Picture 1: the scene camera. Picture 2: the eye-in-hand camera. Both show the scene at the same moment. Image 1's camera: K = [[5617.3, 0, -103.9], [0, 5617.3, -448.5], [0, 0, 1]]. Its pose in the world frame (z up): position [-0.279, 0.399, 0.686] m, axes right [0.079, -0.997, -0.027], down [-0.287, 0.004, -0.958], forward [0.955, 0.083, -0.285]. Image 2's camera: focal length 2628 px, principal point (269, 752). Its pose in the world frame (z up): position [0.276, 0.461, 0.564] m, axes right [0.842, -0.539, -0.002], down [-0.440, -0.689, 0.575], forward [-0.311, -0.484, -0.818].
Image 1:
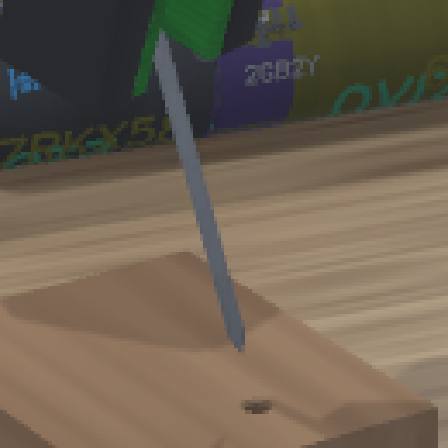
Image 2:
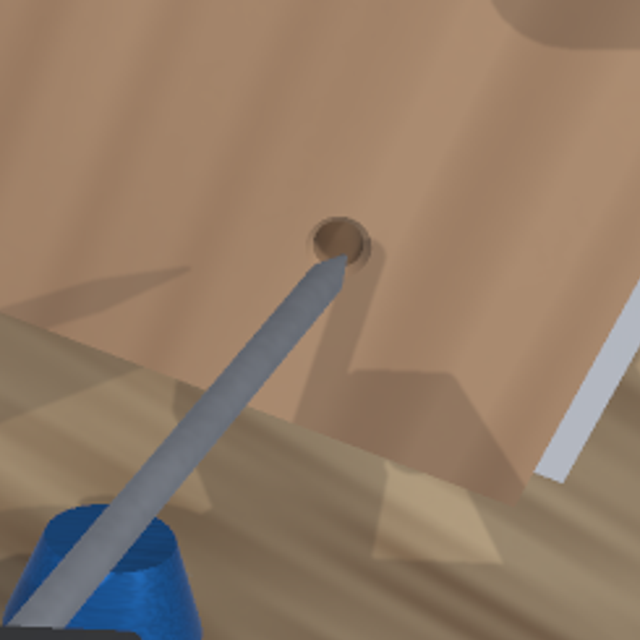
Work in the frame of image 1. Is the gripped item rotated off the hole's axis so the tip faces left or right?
Right

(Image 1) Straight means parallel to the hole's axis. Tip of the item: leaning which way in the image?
Right

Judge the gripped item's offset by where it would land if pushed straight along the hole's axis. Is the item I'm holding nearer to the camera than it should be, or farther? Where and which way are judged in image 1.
It's farther than it should be.

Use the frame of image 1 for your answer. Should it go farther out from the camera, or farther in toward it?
Farther in toward the camera, 1.2 mm.

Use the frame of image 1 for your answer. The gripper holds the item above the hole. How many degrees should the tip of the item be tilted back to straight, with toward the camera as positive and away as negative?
+19°

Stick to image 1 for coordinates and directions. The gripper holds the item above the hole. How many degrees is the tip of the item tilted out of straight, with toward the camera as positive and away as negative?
-19°
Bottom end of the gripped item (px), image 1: (241, 352)
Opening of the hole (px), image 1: (256, 405)
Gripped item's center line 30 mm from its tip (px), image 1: (183, 135)
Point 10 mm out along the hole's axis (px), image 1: (255, 316)
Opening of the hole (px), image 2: (338, 247)
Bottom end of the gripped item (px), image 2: (344, 256)
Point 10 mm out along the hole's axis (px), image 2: (342, 332)
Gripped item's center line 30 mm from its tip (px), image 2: (94, 556)
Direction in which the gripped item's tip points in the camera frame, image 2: [0.37, -0.56, 0.75]
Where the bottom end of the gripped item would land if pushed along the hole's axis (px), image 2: (342, 212)
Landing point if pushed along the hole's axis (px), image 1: (242, 400)
